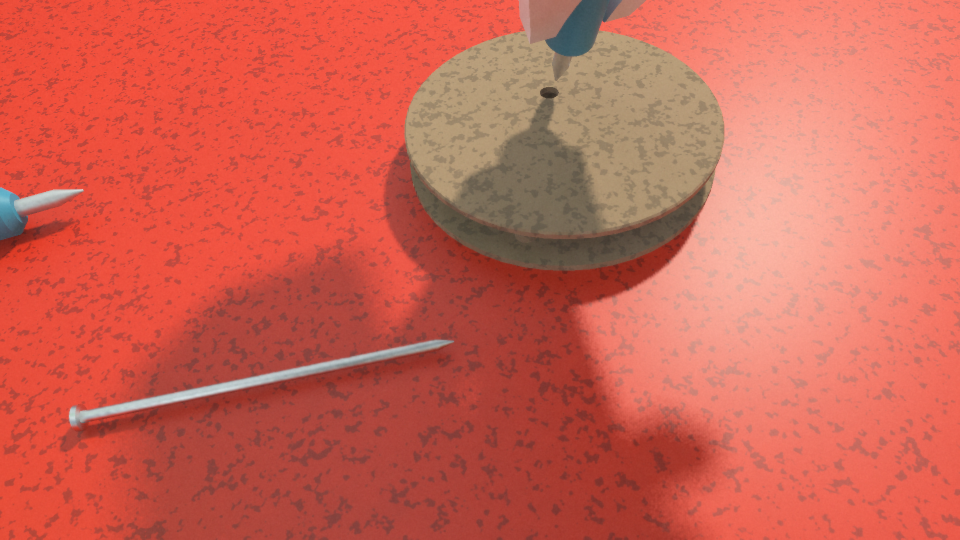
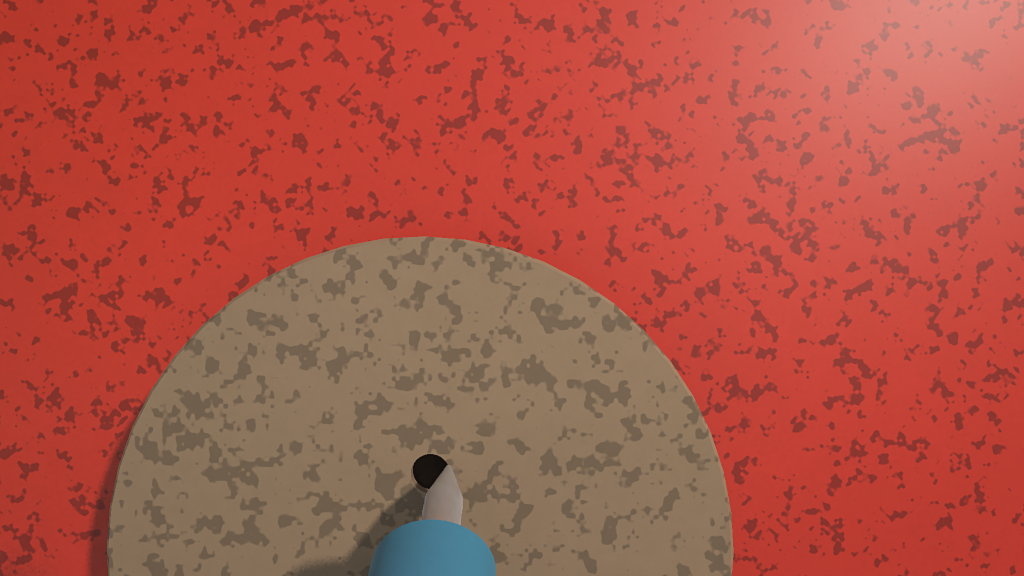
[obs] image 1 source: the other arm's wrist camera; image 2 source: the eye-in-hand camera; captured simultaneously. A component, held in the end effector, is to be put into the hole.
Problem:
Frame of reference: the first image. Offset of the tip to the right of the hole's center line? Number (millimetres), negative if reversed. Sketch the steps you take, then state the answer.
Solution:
Tip at (555, 79), hole at (549, 92)
Gap along the axis ≈ 2.1 mm
Pushed straight in, it lands at (555, 87)
Its miss has a component of 6.3 px to the right
Scale that way ≈ 4.22 px/mm
Offset = 6.3 / 4.22 = 1.5 mm
Answer: 1.5

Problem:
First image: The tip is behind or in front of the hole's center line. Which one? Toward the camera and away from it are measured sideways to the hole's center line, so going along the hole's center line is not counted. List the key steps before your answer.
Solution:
The first image: tip at (555, 79), hole at (549, 92)
The second image: tip at (448, 467), hole at (430, 473)
Let g be the gap along the axis, d the offset away from the first image's camera, and s the offset to the right in the first image
s ≈ 1.5 mm
In the first image it looks 2.9 mm out along the axis: 0.8 g + 0.6 d = 2.9
In the second image it looks -1.4 mm out along the axis: 0.27 g - 0.96 d + 0.04 s = -1.4
Solving: g = 2.1 mm, d = 2.1 mm
Answer: Behind

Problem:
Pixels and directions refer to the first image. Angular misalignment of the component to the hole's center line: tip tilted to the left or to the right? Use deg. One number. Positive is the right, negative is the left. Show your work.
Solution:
Tip at (555, 79)
20 mm back along its center line: (572, 23)
If it were straight, that would be at (558, 1)
The difference has a component of 14.7 px to the right
At about 4.76 px/mm, that's 14.7 / 4.76 = 3.1 mm
Its rear end leans asin(3.1 / 20) = 9° that way, so its tip points to the left
Answer: -9

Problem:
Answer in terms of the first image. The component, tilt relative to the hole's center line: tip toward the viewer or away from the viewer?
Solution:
Away

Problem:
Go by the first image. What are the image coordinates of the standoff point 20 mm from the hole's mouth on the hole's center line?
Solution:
(551, 15)

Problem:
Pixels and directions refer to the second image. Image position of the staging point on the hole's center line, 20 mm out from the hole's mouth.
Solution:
(404, 531)

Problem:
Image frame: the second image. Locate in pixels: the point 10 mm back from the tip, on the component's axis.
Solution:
(440, 525)

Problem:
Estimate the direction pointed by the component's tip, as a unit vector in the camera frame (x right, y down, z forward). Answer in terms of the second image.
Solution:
[0.00, -0.34, 0.94]

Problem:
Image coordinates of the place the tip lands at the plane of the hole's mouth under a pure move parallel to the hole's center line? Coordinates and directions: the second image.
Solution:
(450, 462)
